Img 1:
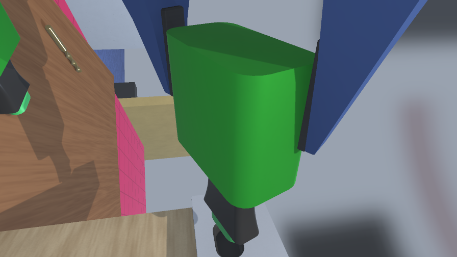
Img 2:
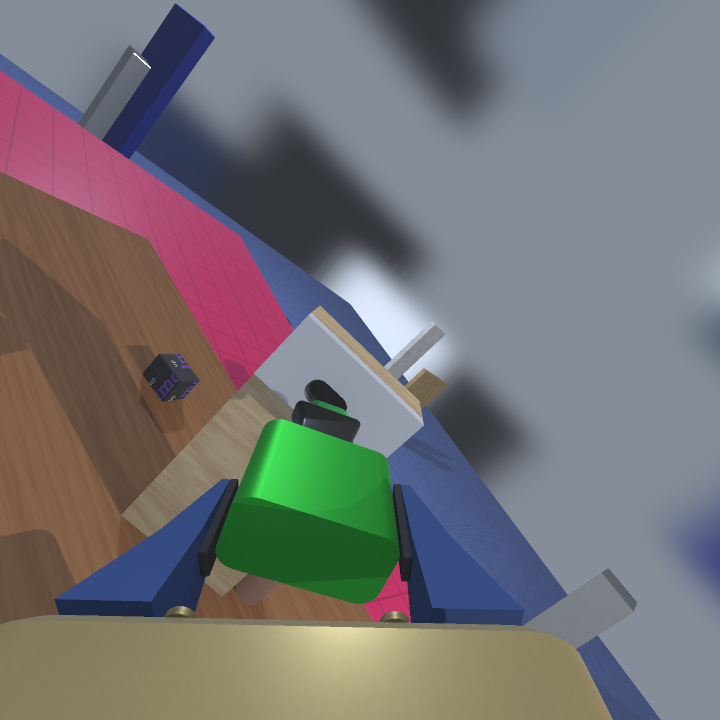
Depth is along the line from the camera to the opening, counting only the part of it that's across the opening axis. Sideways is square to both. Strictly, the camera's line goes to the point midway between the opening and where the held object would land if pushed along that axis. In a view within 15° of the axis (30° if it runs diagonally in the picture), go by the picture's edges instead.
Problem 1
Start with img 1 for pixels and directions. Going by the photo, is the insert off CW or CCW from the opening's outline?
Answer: It's off 22° CCW.

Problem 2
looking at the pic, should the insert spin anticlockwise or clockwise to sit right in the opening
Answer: clockwise

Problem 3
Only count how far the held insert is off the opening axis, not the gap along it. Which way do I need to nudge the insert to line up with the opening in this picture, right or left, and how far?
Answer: Left, 0.6 mm

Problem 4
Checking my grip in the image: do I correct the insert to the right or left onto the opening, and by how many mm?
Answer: Left, 0.6 mm

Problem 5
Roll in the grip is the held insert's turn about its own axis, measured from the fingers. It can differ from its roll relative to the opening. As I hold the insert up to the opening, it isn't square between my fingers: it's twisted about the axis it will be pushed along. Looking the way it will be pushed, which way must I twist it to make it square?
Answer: Counterclockwise

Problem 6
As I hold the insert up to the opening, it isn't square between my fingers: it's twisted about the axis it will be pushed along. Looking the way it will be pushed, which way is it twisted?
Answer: Clockwise

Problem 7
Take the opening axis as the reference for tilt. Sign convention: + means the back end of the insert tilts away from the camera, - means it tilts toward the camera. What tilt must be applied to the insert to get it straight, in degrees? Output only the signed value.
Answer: +7

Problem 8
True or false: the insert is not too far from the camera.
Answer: True

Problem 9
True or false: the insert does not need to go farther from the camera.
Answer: False

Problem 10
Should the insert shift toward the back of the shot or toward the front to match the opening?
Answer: Toward the back
